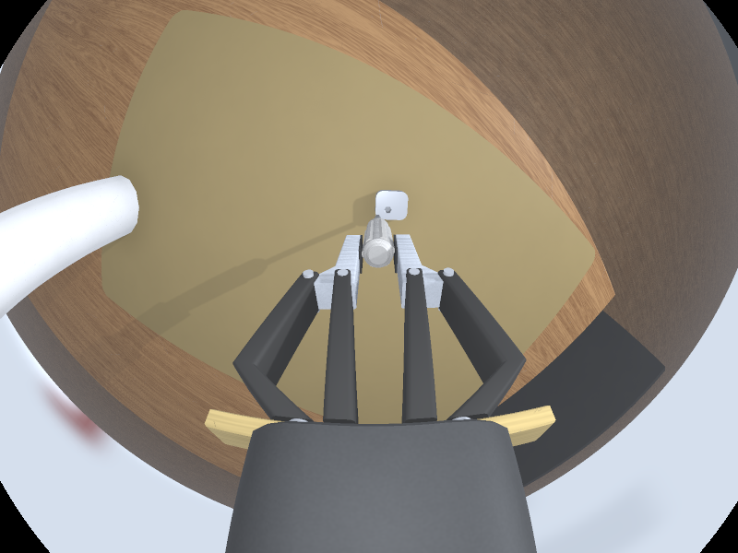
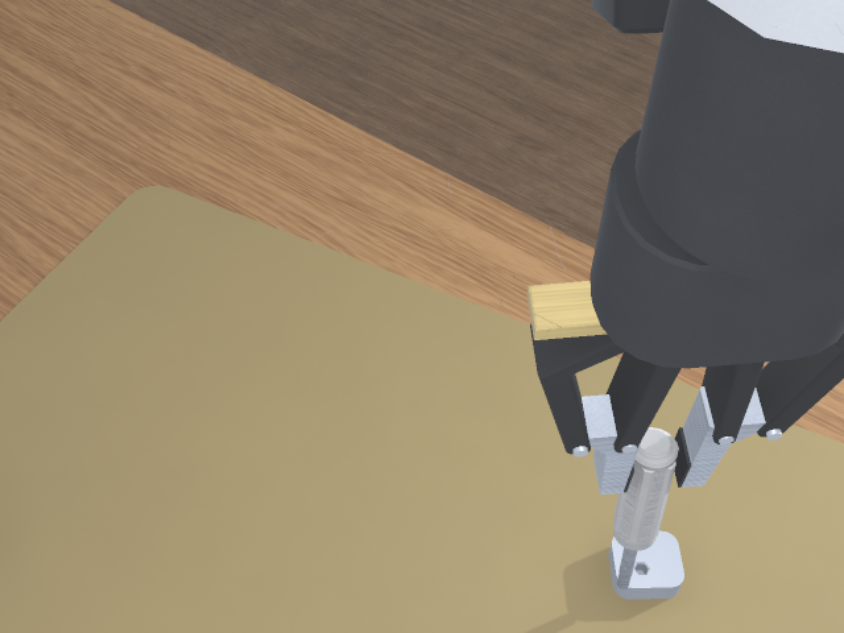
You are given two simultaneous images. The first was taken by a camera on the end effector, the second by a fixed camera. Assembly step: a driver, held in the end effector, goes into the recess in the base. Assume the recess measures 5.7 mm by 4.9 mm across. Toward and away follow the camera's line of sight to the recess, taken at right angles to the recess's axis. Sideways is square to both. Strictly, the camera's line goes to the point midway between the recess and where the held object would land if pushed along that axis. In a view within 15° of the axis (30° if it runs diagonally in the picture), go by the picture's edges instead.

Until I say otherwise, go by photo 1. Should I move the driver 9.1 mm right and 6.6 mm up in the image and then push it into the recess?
Not yet. Tilt the driver's tail end 2 degrees right, pivoting on its tip. Roll it 3 degrees clockwise, as seen from its tail end. Then make that move, and slide it straight in.
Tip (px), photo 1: [377, 217]
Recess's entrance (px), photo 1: [387, 210]
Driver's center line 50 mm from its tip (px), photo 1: [377, 230]
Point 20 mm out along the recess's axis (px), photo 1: [390, 214]
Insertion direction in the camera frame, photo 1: [-0.04, -0.40, 0.92]
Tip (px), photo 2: [623, 584]
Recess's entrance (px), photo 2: [641, 568]
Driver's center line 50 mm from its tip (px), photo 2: [636, 522]
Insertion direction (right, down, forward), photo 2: [-0.01, 0.66, 0.75]
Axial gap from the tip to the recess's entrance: 0.2 mm
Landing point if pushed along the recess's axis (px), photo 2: [622, 584]
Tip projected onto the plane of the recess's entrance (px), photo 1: [377, 217]
